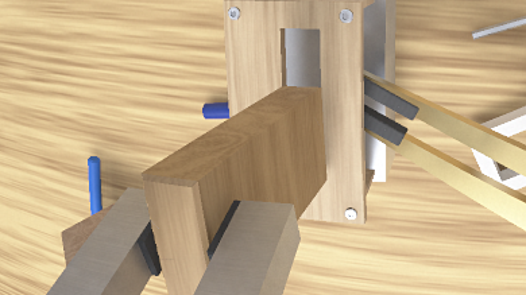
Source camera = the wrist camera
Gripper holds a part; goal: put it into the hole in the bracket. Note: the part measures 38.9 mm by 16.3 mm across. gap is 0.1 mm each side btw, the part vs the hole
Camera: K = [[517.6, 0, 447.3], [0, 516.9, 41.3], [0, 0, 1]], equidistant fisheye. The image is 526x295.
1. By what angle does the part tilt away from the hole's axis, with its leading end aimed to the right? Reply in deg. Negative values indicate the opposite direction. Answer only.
1
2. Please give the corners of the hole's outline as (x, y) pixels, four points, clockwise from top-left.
(280, 27), (319, 29), (322, 125), (284, 122)
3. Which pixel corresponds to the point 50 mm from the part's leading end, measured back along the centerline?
(255, 180)
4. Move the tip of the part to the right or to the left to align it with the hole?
Left
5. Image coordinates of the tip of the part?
(305, 132)
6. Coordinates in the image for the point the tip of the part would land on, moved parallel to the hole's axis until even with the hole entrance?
(307, 131)
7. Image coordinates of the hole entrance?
(301, 77)
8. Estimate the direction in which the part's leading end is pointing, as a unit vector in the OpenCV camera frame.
[0.06, -0.14, 0.99]
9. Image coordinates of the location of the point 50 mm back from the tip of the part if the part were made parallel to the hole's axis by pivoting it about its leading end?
(260, 185)
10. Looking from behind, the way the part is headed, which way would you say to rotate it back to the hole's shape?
Clockwise.
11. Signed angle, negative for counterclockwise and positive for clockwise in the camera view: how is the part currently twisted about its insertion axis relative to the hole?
-2°
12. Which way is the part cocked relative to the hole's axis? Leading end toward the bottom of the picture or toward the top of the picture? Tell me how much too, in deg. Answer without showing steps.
Down, 2°
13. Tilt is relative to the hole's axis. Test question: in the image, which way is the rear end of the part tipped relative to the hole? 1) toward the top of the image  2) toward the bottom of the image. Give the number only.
1
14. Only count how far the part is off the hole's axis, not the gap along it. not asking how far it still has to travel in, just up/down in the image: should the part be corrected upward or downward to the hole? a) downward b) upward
b
